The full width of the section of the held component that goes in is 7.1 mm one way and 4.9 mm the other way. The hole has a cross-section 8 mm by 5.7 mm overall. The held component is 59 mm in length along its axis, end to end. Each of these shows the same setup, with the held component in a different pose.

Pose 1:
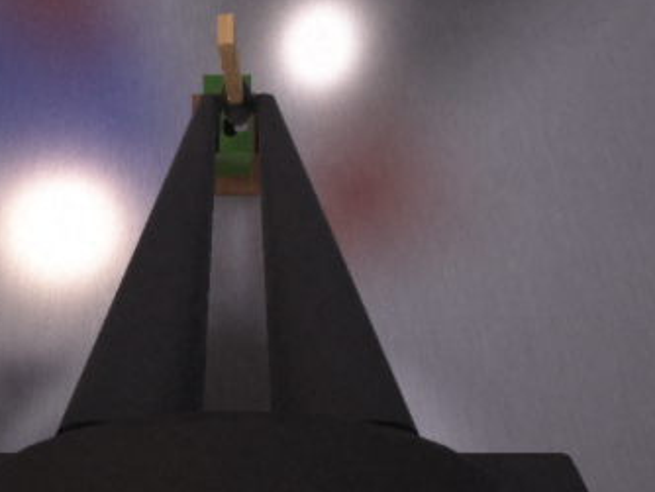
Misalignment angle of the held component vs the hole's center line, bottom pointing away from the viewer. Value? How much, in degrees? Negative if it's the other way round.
-5
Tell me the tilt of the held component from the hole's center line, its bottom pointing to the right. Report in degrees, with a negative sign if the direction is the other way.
4
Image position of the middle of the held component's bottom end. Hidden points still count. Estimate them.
[240, 124]
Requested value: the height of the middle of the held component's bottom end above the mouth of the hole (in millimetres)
8.3 mm

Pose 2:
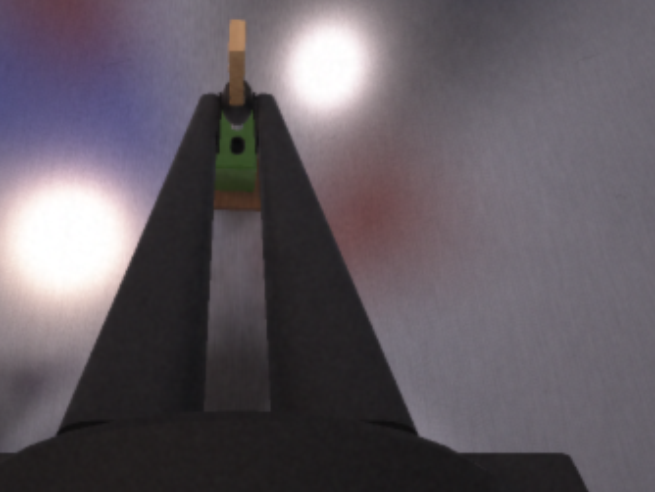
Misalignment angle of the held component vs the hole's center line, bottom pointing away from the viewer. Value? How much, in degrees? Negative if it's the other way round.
0
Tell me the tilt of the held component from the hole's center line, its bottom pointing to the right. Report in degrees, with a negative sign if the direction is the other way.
0
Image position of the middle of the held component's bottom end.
[237, 122]
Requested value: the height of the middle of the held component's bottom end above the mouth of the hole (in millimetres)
24.8 mm

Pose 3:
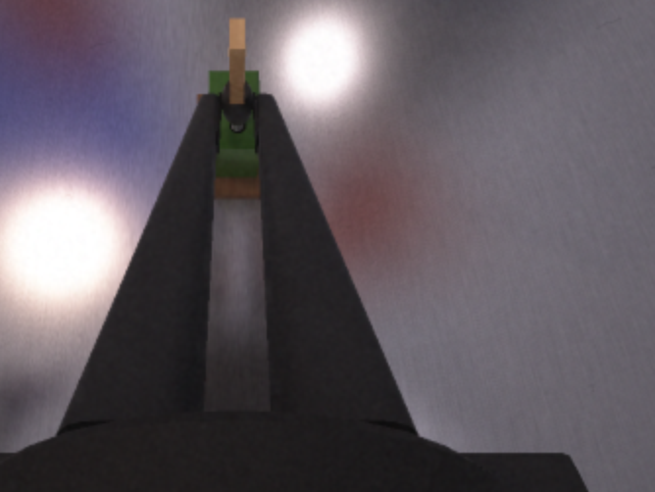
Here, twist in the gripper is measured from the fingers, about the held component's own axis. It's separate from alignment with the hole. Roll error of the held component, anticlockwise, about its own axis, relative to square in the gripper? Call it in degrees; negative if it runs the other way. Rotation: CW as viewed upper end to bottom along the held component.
0
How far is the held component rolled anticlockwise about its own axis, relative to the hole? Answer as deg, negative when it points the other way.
0
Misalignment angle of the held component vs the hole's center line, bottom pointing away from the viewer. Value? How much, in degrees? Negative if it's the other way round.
0
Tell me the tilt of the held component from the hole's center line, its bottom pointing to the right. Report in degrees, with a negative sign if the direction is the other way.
0
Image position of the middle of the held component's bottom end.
[237, 122]
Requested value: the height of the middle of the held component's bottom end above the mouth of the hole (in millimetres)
0.2 mm

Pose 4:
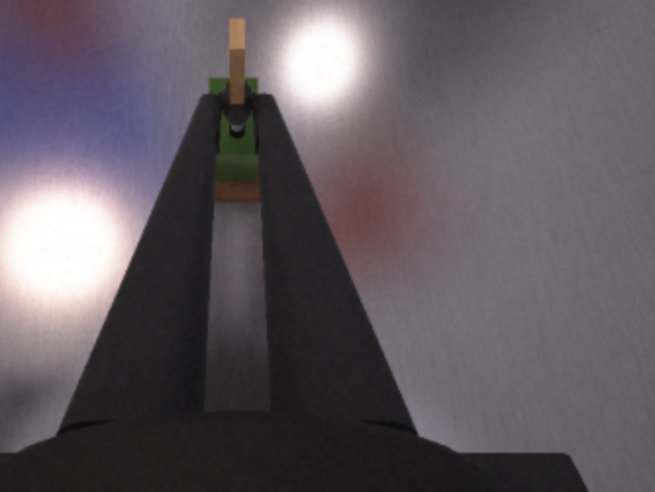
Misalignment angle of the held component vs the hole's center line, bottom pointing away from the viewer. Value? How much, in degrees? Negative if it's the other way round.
0
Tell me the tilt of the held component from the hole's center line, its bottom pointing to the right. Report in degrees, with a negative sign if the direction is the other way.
0
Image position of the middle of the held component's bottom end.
[237, 122]
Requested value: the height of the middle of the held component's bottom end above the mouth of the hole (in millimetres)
6.0 mm

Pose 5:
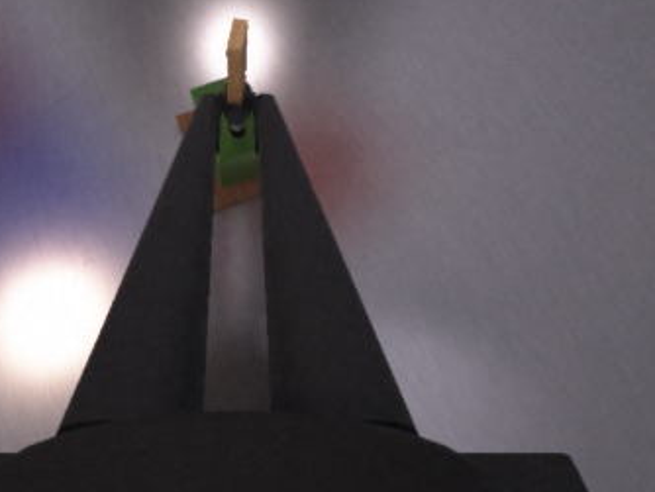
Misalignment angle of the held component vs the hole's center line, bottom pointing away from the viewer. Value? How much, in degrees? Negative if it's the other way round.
0
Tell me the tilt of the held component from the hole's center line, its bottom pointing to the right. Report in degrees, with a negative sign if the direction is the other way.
0
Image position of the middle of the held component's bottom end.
[237, 122]
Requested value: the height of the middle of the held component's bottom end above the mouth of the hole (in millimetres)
5.4 mm

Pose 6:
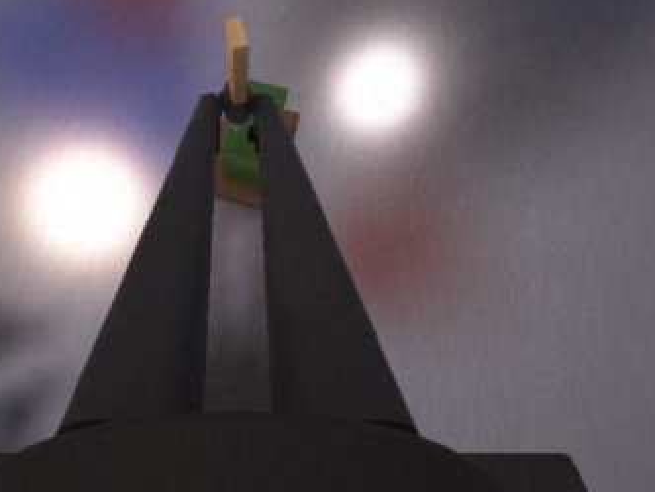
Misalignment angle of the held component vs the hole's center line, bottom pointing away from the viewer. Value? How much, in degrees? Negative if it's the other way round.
-1
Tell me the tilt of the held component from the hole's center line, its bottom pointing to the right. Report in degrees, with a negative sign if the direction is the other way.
0
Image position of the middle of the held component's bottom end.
[237, 123]
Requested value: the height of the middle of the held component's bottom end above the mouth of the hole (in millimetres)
8.4 mm

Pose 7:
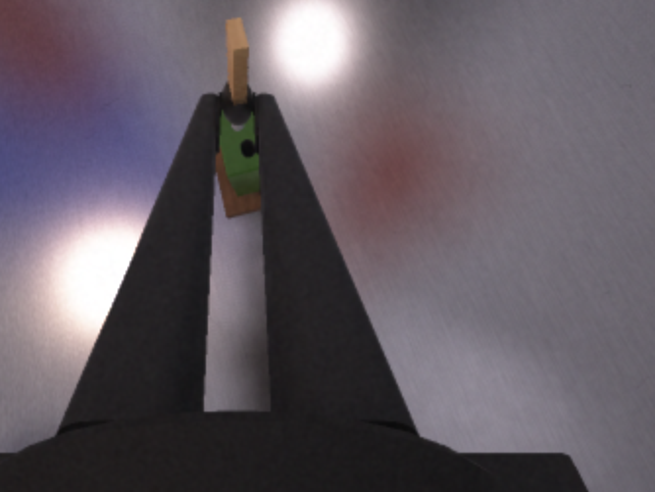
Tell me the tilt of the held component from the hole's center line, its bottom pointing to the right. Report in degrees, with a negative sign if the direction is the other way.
-7
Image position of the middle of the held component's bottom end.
[237, 122]
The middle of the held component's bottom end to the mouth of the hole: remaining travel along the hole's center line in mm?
Unclear at this size: roughly 19 to 40 mm. A closer look would settle it.

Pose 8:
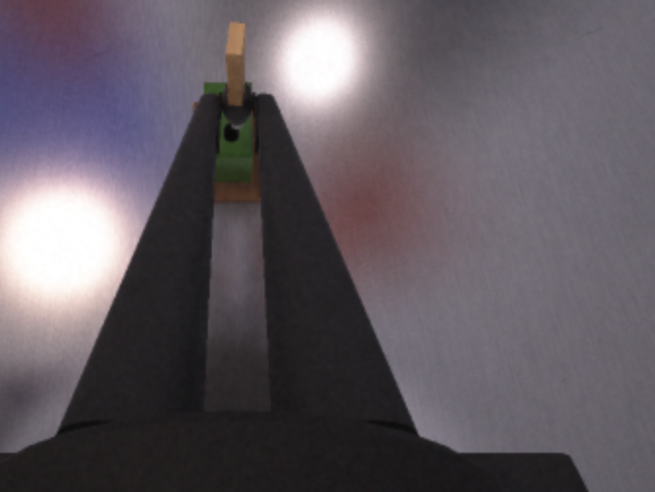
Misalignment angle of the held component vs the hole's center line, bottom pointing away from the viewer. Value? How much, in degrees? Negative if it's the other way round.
2
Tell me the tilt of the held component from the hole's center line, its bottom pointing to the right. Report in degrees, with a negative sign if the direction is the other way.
1
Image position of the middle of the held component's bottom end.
[237, 121]
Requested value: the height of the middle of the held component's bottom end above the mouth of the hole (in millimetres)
10.8 mm
